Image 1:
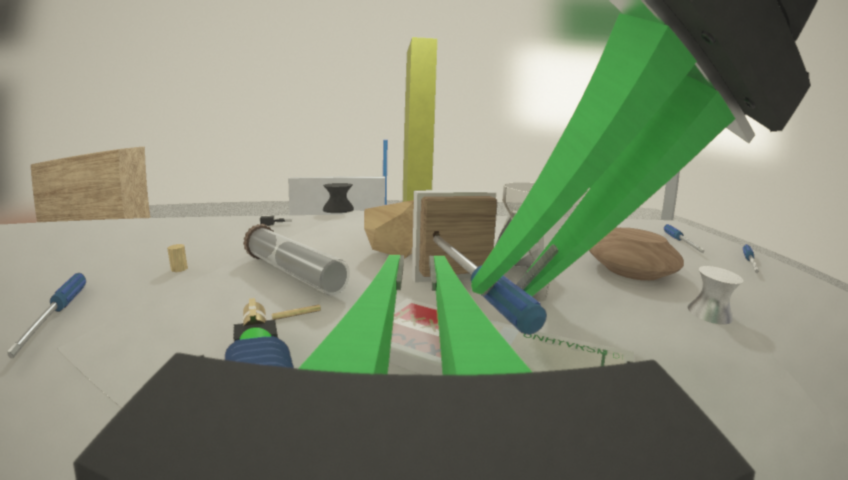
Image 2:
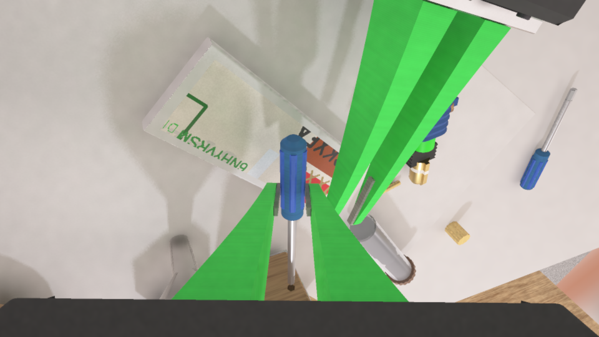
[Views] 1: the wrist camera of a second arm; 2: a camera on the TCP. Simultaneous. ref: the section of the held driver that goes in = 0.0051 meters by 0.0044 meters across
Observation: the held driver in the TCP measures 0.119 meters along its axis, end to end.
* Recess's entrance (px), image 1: (436, 234)
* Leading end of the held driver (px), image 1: (436, 238)
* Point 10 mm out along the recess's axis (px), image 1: (441, 238)
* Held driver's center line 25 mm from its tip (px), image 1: (450, 250)
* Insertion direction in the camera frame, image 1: [-0.29, -0.27, 0.92]
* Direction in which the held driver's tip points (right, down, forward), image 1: [-0.29, -0.27, 0.92]
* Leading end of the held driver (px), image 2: (291, 282)
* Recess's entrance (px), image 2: (291, 287)
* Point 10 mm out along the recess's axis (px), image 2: (291, 279)
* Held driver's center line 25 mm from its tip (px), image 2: (291, 260)
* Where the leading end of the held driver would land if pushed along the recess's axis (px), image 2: (291, 284)
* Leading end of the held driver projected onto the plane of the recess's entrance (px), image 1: (435, 237)
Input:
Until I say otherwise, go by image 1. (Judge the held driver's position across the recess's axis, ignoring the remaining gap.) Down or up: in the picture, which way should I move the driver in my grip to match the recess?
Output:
up
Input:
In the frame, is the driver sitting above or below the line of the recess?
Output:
Below
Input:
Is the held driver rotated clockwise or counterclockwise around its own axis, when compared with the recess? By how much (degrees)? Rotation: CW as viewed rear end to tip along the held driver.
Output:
Can't tell exactly from this view: probably between 17 deg clockwise and 15 deg counterclockwise. A closer look or another angle would help.
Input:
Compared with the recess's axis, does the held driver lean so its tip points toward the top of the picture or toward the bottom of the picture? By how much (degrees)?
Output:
0 deg
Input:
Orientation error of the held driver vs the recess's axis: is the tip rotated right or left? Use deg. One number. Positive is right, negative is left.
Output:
0
